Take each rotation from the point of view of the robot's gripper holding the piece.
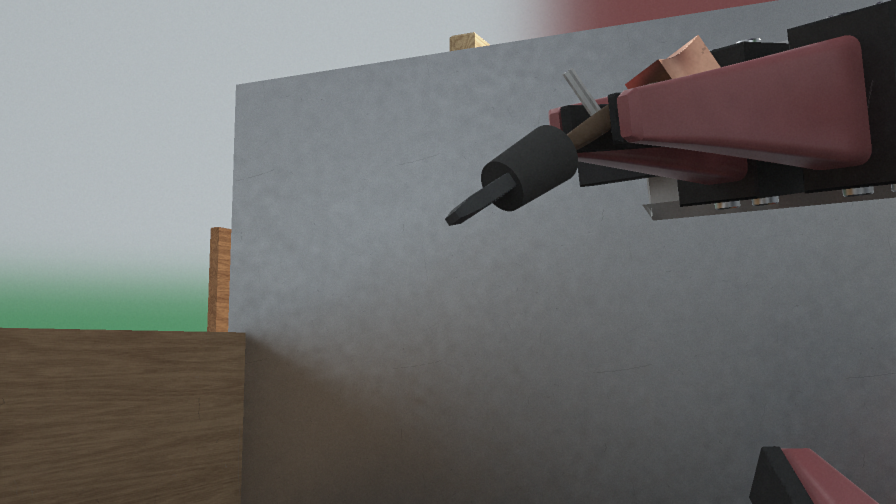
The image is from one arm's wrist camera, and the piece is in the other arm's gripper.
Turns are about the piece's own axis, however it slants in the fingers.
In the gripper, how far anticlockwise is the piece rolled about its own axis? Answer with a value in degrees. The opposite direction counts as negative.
-17
